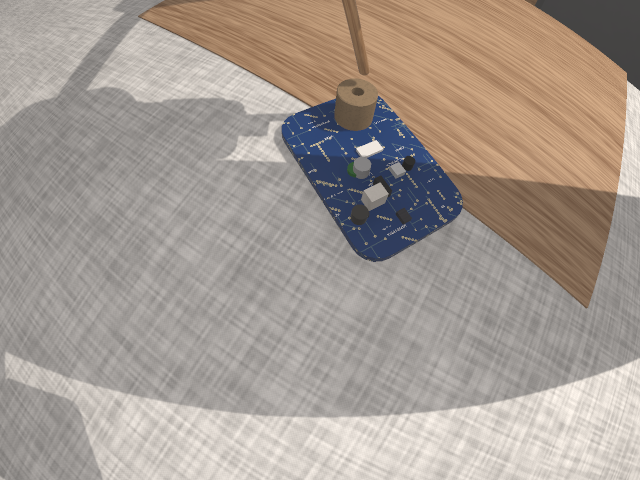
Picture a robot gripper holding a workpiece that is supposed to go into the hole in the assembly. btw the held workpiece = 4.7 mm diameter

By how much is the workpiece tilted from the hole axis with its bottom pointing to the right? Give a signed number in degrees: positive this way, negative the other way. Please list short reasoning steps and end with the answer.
Bottom at (365,74)
30 mm back along its center line: (352,15)
If it were straight, that would be at (375,15)
The difference has a component of 23.1 px to the left
At about 2.76 px/mm, that's 23.1 / 2.76 = 8.4 mm
Its tail end leans asin(8.4 / 30) = 16° that way, so its bottom points to the right
Final answer: 16

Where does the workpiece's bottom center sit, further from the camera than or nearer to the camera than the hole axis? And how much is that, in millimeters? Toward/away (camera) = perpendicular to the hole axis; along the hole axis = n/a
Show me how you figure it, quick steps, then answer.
Bottom at (365,74), hole at (357,91)
Gap along the axis ≈ 5.3 mm
Pushed straight in, it lands at (363,83)
Its miss has a component of 8.7 px further from the camera
Scale that way ≈ 1.5 px/mm
Offset = 8.7 / 1.5 = 5.8 mm
Final answer: Further, 5.8 mm

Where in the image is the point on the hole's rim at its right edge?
(363,92)

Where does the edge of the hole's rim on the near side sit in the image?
(357,95)

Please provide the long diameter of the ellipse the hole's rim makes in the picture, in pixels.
12 px

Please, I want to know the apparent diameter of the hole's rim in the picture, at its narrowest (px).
8 px
